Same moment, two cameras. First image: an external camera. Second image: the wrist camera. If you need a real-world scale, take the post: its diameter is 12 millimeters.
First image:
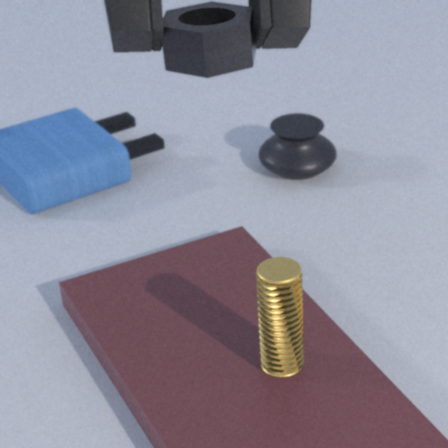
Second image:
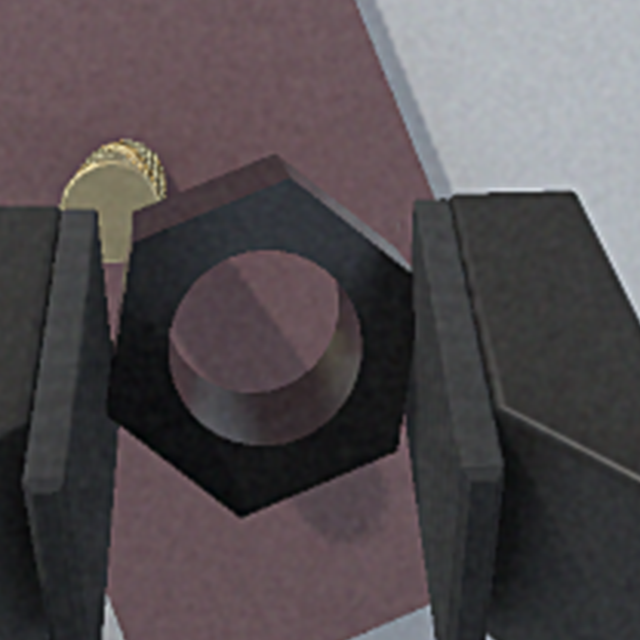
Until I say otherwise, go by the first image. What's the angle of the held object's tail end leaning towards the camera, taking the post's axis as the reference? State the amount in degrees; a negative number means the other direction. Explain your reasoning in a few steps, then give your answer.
If it were straight, the held object would be seen about 66° from end-on
It's seen about 70° from end-on
Its tail end leans 70 - 66 = 4° farther from the camera, so its leading end points closer to the camera
Answer: -4
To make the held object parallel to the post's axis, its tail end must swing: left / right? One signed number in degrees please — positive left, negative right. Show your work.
Leading end at (211, 60)
10 mm back along its center line: (207, 17)
If it were straight, that would be at (209, 18)
The difference has a component of 1.9 px left
At about 4.62 px/mm, that's 1.9 / 4.62 = 0.4 mm
Its tail end leans asin(0.4 / 10) = 2° that way, so its leading end points right
Answer: -2
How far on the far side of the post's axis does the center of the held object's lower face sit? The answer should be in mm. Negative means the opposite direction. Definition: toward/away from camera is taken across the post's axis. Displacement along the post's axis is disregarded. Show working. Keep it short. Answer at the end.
Leading end at (211, 60), post at (279, 268)
Gap along the axis ≈ 58.8 mm
Pushed straight on, it lands at (226, 274)
Its miss has a component of 3.2 px closer to the camera
Scale that way ≈ 2.26 px/mm
Offset = 3.2 / 2.26 = 1.4 mm
Answer: -1.4
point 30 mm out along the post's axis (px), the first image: (275, 167)
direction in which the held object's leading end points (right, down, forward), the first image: [0.03, 0.87, 0.49]
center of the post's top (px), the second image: (110, 212)
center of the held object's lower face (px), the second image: (252, 305)
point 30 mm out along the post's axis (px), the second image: (92, 252)
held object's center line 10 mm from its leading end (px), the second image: (265, 347)
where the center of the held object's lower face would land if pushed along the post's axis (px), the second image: (228, 207)
